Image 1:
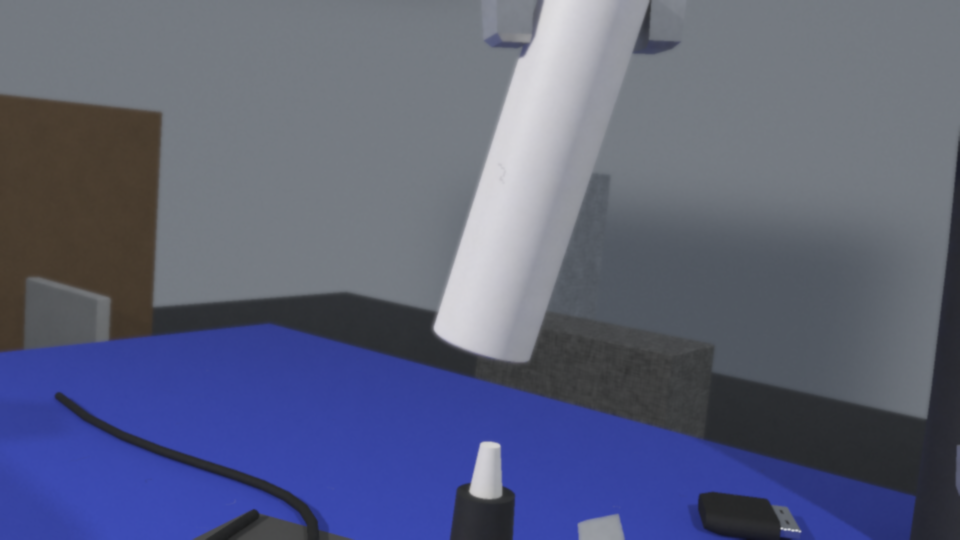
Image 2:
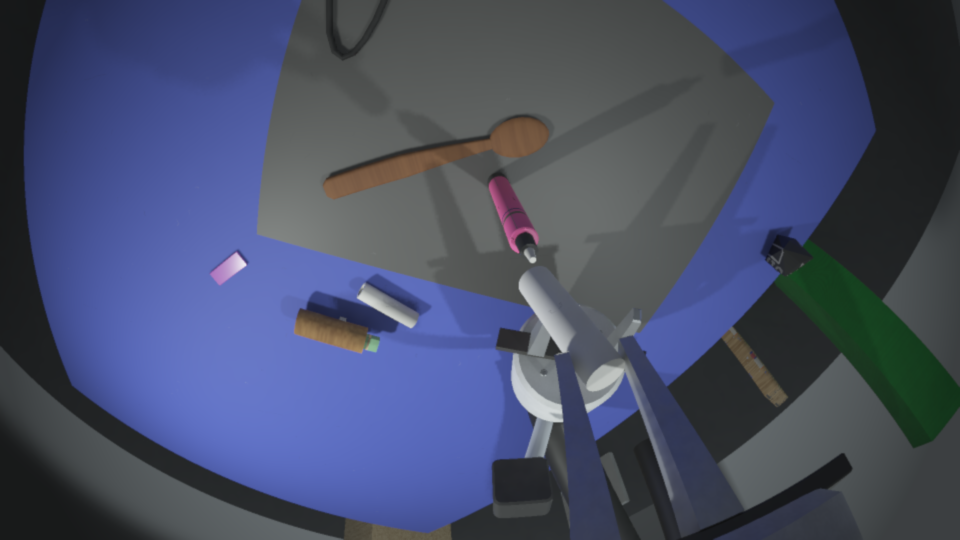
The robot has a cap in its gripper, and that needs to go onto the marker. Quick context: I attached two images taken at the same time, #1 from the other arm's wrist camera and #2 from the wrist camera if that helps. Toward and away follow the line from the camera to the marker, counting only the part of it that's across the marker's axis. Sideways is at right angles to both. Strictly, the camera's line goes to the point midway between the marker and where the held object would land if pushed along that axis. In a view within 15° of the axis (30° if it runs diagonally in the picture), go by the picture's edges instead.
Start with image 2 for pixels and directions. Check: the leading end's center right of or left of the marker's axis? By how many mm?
left, 2.7 mm
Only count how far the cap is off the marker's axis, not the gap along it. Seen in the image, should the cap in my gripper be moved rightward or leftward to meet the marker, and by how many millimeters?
Rightward, 2.7 mm
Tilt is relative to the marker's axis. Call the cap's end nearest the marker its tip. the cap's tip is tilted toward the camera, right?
yes
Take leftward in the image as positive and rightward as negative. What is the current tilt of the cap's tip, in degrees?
11°
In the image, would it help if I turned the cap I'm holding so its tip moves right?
Yes
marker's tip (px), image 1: (490,445)
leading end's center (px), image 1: (481,344)
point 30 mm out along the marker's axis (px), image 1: (509,240)
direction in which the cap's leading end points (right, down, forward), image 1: [-0.30, 0.94, 0.14]
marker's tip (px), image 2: (532,260)
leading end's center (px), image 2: (534,280)
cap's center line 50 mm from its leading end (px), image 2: (601,368)
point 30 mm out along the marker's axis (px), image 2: (550,301)
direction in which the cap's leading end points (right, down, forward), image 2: [-0.31, -0.53, 0.79]
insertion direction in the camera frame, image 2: [-0.10, -0.54, 0.84]
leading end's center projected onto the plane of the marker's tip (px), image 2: (527,261)
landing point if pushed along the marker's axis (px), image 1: (472,444)
